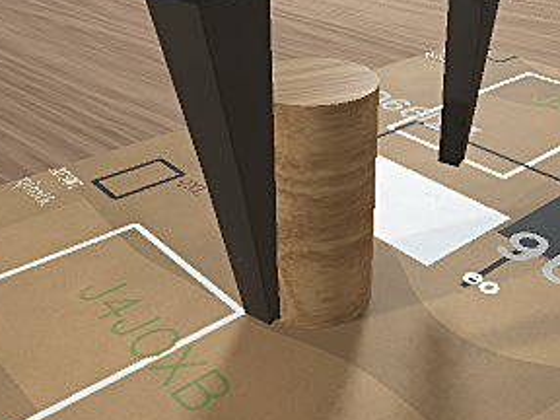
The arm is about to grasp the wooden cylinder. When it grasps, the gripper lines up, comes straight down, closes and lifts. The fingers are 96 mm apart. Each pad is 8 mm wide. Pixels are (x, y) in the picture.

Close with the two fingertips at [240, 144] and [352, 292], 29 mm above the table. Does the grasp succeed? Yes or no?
Yes
